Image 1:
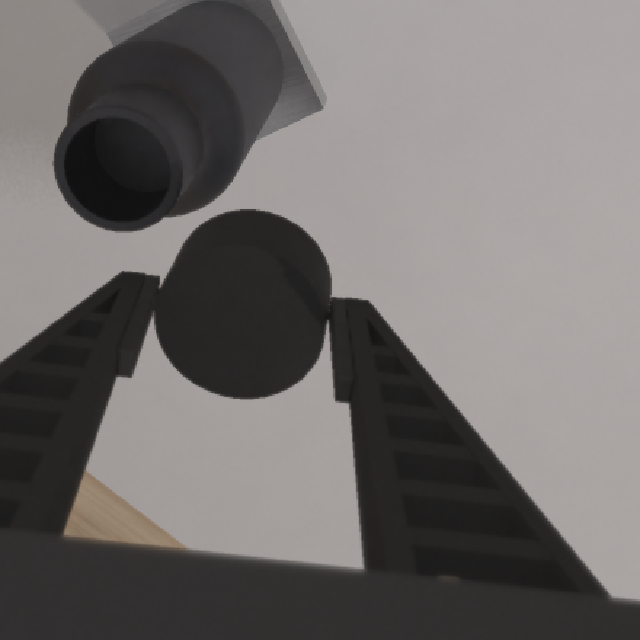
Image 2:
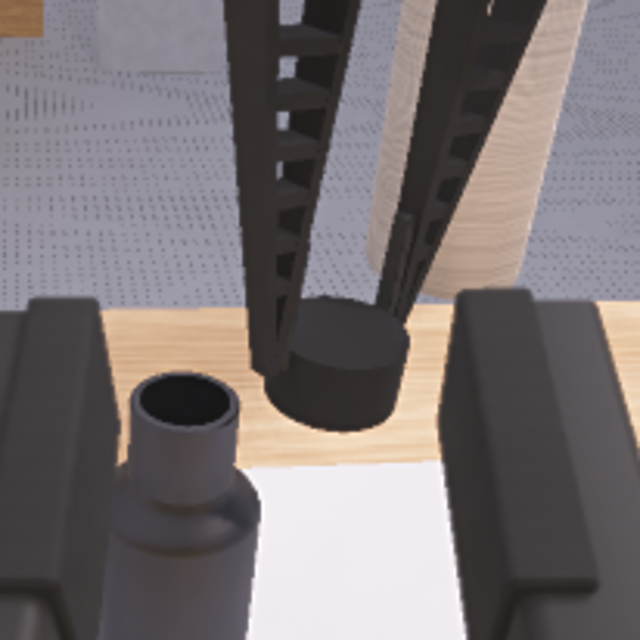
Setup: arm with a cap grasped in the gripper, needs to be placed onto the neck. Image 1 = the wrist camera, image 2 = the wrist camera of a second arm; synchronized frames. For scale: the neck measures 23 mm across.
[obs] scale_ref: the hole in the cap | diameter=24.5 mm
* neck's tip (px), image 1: (117, 170)
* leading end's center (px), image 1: (252, 282)
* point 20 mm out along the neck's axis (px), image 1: (80, 208)
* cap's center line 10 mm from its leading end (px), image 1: (244, 309)
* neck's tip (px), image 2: (185, 400)
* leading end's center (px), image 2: (329, 393)
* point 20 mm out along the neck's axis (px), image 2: (190, 315)
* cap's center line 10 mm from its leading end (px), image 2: (337, 353)
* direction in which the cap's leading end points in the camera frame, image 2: [-0.09, 0.81, 0.58]
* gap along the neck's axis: 1 mm
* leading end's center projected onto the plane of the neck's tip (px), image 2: (329, 396)
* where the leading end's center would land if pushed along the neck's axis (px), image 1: (253, 281)

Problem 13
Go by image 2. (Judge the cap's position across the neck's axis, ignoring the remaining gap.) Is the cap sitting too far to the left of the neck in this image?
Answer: No

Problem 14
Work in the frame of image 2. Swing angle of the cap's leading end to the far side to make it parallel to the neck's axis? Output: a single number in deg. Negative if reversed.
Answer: -1

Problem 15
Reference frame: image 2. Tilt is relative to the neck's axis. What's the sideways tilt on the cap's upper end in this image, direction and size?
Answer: Right, 2°

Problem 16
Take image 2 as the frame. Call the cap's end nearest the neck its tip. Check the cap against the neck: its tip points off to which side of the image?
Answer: Left

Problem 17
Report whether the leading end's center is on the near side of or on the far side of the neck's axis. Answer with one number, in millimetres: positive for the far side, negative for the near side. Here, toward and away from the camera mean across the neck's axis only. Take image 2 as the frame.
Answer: 7

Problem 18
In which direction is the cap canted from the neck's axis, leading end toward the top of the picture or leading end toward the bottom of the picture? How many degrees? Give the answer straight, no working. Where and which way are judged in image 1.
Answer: 2° up
